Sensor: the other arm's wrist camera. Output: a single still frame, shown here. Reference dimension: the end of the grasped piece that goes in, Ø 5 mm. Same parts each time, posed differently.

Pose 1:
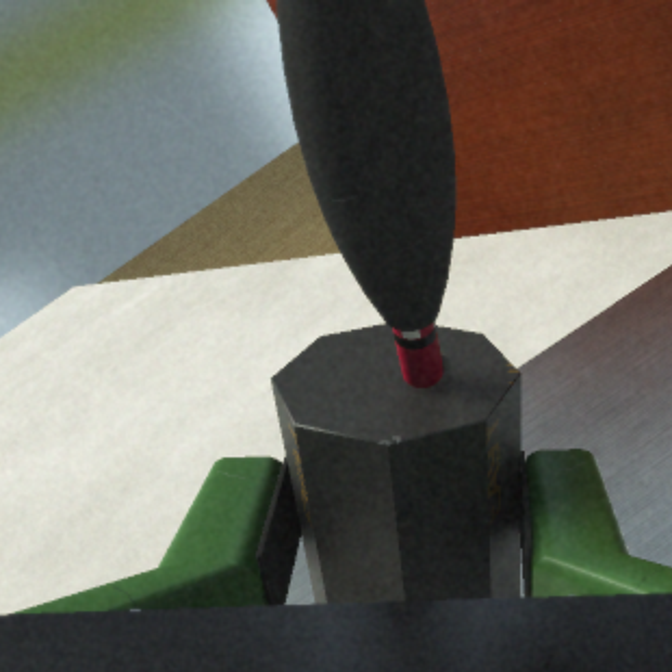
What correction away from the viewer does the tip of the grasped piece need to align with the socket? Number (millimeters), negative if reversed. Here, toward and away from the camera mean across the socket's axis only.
4
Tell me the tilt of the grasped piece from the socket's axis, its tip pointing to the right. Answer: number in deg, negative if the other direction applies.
5

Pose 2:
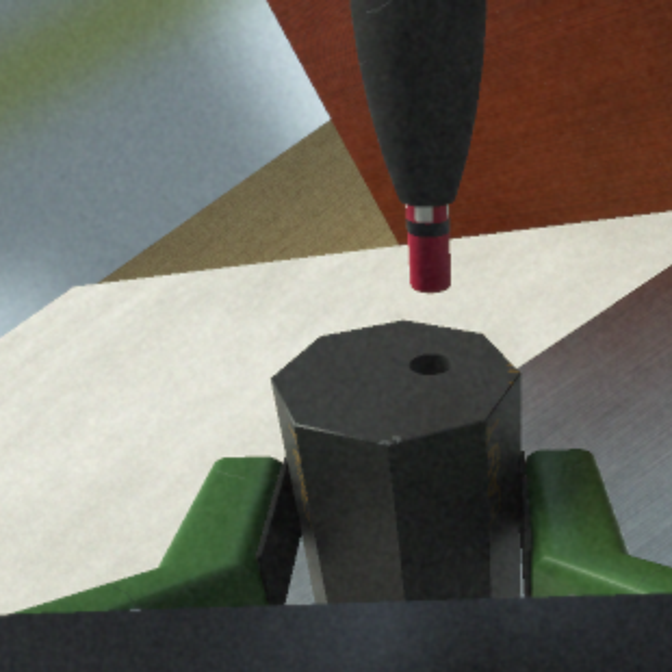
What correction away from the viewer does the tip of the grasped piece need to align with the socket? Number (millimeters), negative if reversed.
-3
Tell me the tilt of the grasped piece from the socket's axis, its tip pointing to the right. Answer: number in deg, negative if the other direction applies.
-1

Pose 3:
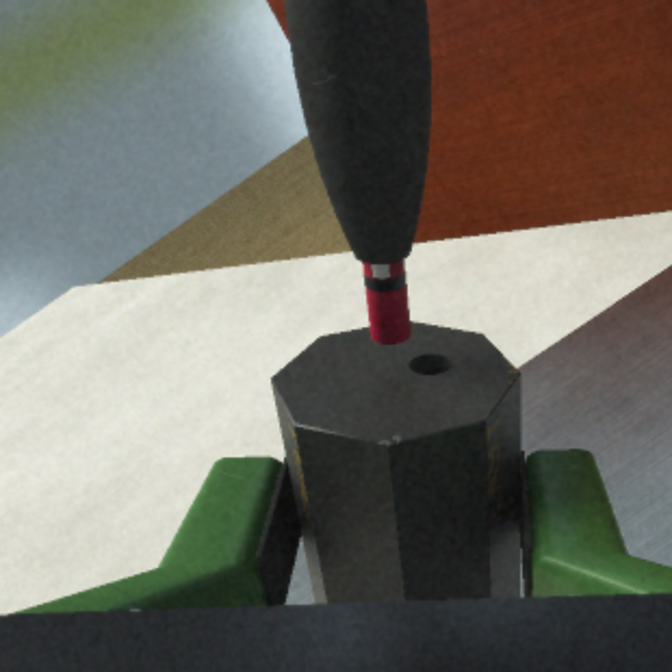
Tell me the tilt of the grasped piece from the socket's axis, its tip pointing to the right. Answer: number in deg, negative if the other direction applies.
0

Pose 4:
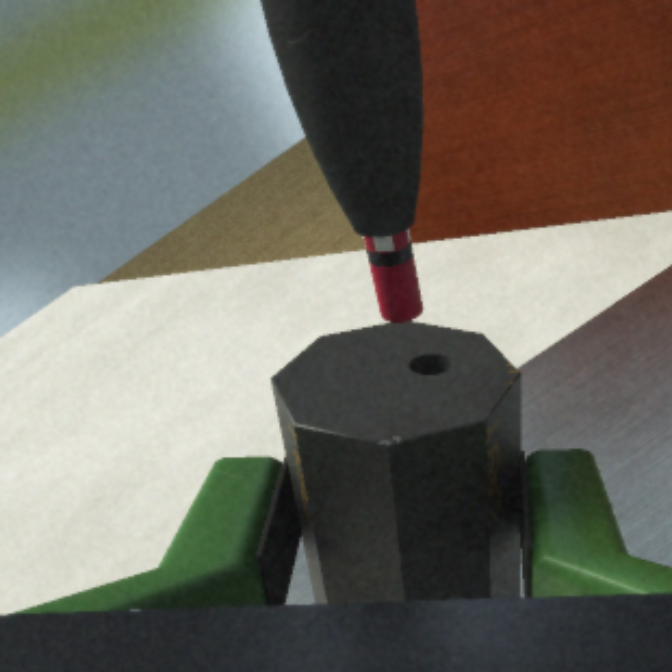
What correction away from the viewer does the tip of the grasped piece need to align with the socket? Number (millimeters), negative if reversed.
5
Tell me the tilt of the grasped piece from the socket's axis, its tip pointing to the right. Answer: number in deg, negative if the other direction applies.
6

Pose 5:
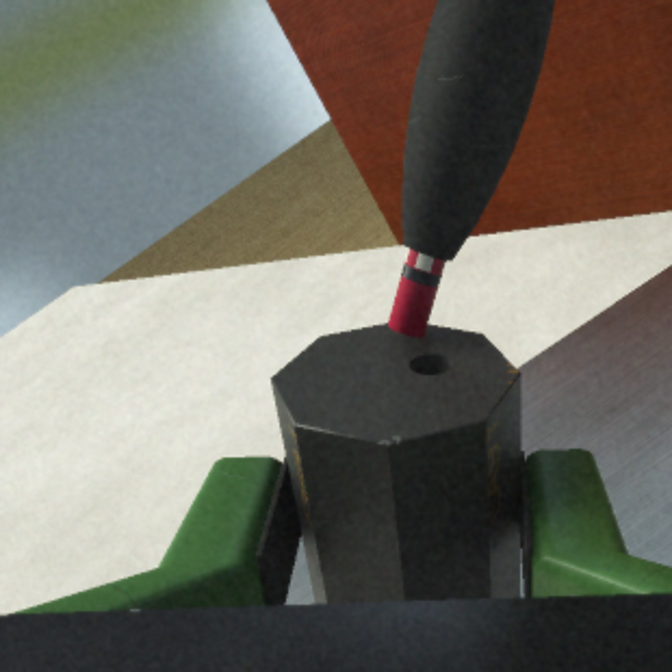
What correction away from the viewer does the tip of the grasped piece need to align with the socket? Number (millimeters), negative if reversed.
-7
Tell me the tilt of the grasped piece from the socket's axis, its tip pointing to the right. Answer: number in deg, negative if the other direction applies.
-20

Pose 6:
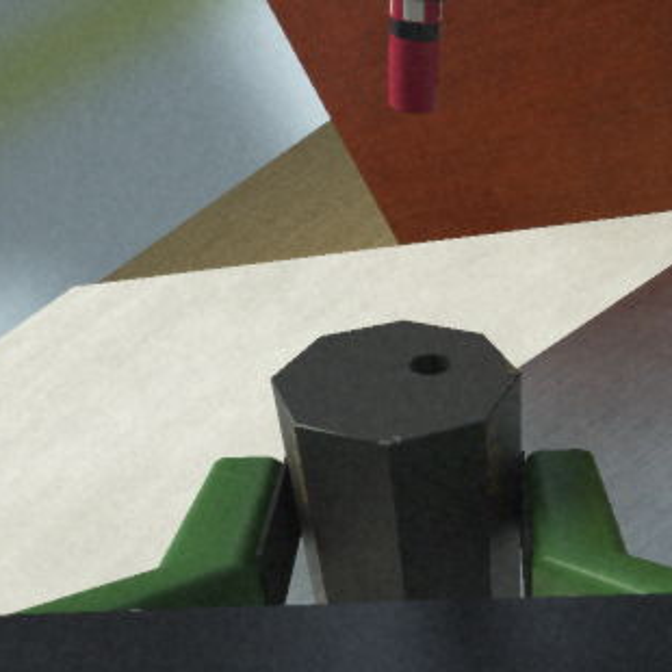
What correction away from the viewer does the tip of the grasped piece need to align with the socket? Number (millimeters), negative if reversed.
0
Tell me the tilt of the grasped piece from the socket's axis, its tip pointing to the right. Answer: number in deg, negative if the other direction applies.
-6
